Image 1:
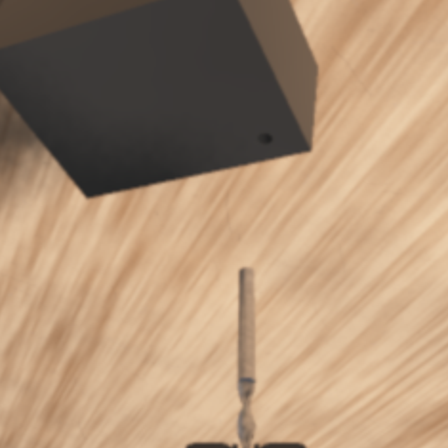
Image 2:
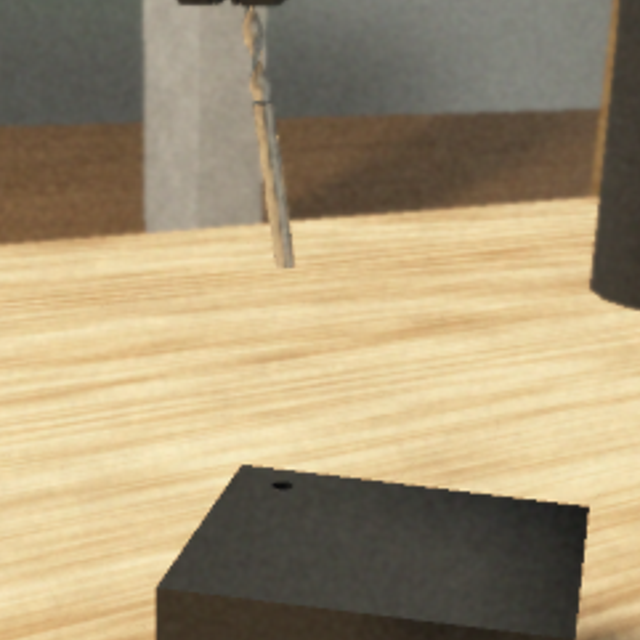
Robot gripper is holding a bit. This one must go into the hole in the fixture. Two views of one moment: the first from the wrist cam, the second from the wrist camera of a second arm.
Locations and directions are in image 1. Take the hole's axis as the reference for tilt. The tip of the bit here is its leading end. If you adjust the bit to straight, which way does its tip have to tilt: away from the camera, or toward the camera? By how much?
Toward the camera, 8 degrees
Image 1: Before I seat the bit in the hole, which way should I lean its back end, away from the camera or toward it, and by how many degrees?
Away from the camera, by 8 degrees.
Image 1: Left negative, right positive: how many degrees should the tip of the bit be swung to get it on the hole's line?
6°
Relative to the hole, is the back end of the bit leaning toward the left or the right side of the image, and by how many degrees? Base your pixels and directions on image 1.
Toward the right side, 6 degrees
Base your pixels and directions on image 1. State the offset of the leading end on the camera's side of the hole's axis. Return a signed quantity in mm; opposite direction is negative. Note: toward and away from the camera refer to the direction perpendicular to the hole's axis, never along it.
1.1
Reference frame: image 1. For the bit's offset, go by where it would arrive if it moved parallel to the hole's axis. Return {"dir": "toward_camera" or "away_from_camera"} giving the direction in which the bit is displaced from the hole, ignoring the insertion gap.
{"dir": "toward_camera"}
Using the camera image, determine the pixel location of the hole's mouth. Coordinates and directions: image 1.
(264, 138)
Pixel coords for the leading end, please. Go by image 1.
(246, 271)
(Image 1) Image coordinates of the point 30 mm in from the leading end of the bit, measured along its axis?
(246, 398)
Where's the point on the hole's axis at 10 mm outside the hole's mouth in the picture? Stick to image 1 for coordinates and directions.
(260, 169)
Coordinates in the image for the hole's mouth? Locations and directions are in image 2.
(282, 485)
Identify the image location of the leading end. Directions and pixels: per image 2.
(285, 267)
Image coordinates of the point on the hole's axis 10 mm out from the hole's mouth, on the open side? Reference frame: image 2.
(284, 432)
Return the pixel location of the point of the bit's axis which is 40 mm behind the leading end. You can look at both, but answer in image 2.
(250, 14)
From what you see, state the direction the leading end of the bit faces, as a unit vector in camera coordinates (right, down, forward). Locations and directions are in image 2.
[0.06, 0.89, 0.46]
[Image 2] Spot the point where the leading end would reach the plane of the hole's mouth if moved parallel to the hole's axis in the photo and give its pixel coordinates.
(278, 487)
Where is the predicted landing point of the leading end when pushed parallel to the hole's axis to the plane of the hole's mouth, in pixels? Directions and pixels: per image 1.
(265, 135)
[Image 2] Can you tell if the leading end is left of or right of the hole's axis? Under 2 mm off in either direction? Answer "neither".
neither
